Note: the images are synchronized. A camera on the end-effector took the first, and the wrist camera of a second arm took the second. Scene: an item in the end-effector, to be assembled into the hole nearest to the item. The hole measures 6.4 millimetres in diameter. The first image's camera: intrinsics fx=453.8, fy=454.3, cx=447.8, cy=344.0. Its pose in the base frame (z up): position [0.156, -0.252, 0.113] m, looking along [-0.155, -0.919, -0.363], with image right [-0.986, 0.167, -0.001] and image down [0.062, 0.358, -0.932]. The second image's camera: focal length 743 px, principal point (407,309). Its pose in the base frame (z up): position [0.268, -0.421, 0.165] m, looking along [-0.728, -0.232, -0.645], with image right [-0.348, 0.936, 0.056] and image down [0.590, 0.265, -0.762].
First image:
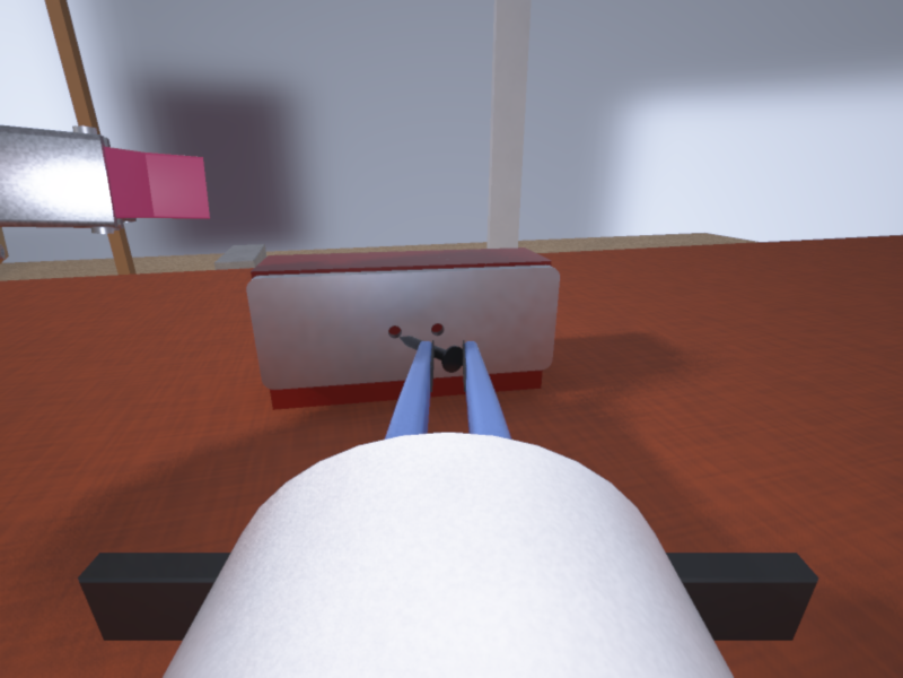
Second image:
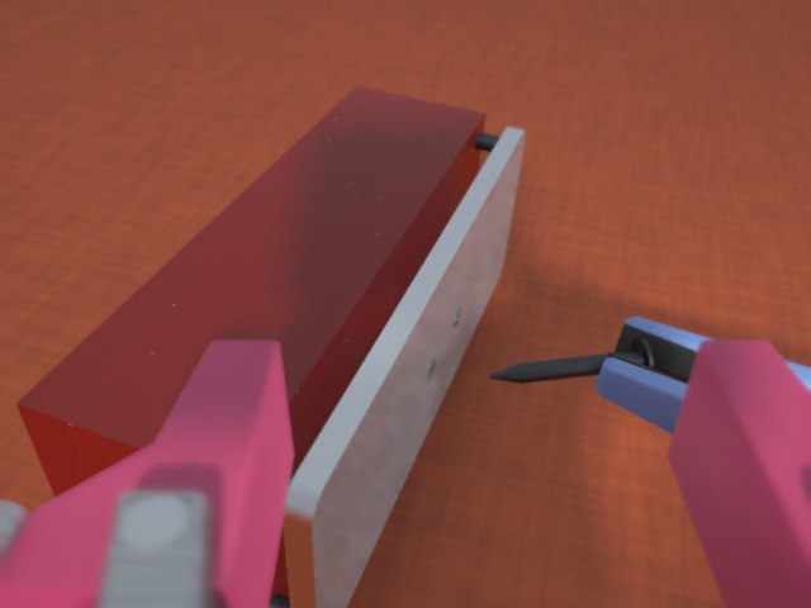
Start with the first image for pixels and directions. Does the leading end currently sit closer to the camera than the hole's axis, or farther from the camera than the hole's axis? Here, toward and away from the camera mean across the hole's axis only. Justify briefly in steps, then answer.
The first image: leading end at (399,337), hole at (394,332)
The second image: leading end at (488,376), hole at (431,370)
Let g be the gap along the axis, d the offset away from the first image's camera, and s the offset to the right in the first image
s ≈ 1.7 mm
In the first image it looks 2.7 mm out along the axis: 0.34 g + 0.94 d - 0.01 s = 2.7
In the second image it looks 12.9 mm out along the axis: 0.98 g + 0.14 d + 0.11 s = 12.9
Solving: g = 13.2 mm, d = -1.9 mm
=> closer
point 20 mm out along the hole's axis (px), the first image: (397,347)
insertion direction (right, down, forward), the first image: [-0.17, -0.36, 0.92]
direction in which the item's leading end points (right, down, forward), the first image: [-0.63, -0.23, 0.74]
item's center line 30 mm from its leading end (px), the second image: (614,363)
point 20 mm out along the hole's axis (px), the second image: (514,395)
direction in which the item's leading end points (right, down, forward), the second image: [-0.99, 0.10, -0.12]
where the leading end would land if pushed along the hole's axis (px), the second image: (434,360)
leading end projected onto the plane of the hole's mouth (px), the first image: (397,327)
